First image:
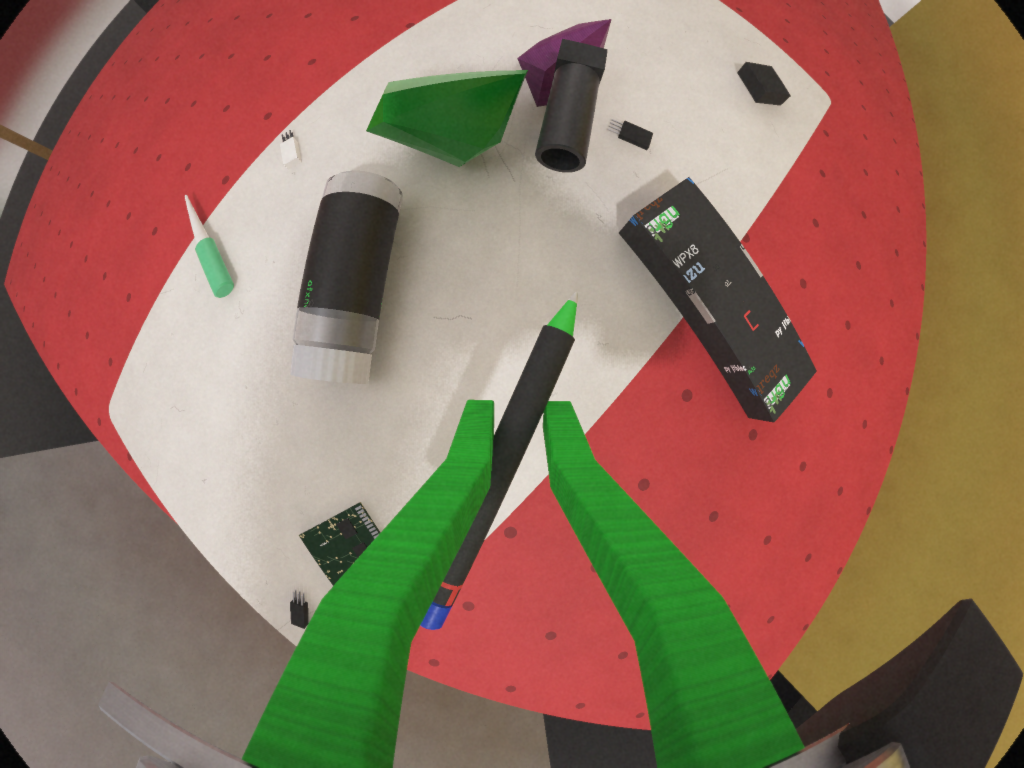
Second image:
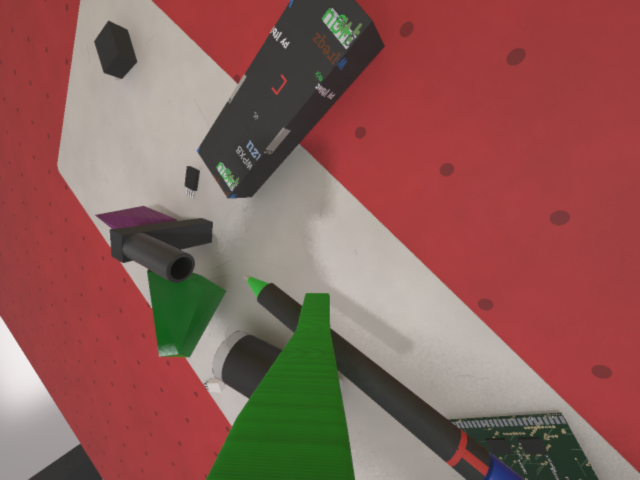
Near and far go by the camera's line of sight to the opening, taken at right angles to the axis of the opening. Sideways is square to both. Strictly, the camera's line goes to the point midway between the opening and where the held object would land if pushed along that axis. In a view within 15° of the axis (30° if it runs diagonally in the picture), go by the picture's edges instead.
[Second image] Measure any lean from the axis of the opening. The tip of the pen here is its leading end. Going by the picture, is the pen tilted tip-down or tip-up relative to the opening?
tip-up
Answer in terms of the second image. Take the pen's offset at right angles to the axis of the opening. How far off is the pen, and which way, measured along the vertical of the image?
9.6 mm toward the top
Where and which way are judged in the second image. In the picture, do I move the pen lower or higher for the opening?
Move it lower in the picture.
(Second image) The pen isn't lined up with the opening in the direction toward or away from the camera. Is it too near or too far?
Too near
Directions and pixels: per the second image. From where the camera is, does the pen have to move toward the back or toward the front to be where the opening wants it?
back
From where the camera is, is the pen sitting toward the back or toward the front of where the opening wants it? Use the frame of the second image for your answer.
front
